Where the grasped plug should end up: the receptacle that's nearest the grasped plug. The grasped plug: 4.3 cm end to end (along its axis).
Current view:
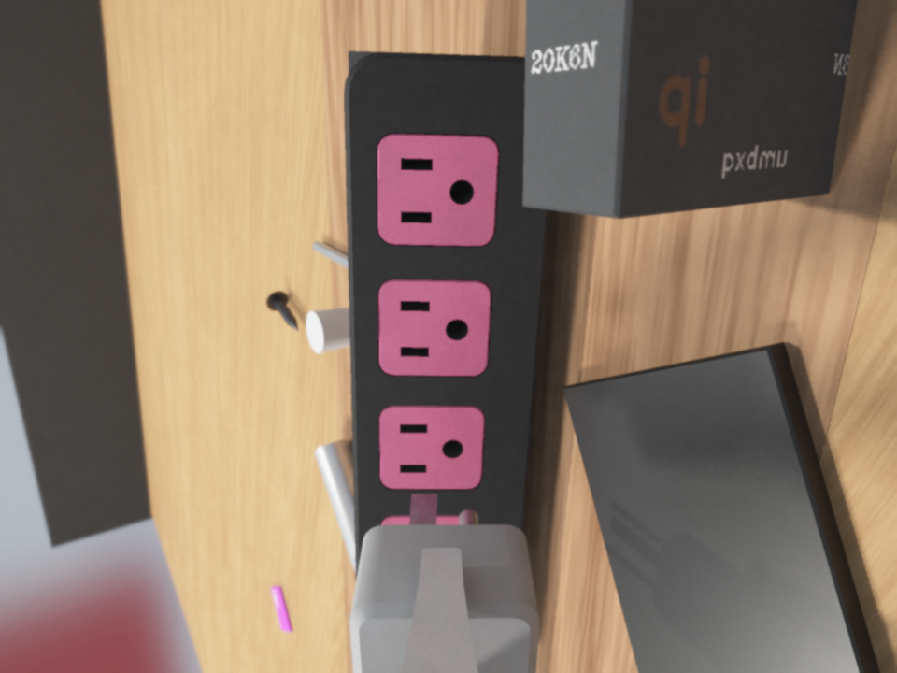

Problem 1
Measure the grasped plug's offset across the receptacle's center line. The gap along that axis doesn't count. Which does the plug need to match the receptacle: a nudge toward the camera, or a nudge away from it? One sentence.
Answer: It needs a nudge toward the camera.

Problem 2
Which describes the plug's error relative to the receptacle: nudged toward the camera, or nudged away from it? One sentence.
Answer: It's nudged away from the camera.

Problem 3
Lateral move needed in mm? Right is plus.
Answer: -2.7 mm

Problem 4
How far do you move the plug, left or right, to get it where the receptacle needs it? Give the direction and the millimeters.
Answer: 2.7 mm left

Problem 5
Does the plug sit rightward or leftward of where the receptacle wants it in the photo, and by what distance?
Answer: Rightward, 2.7 mm

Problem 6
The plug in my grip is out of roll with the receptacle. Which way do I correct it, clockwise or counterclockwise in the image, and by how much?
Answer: Clockwise, by 2°.

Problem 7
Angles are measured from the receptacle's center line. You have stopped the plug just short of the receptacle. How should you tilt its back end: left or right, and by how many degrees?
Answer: Right, 2°

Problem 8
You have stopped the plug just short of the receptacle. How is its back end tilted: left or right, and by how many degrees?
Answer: Left, 2°

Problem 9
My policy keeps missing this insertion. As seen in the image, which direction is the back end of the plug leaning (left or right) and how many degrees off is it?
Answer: Left, 2 degrees
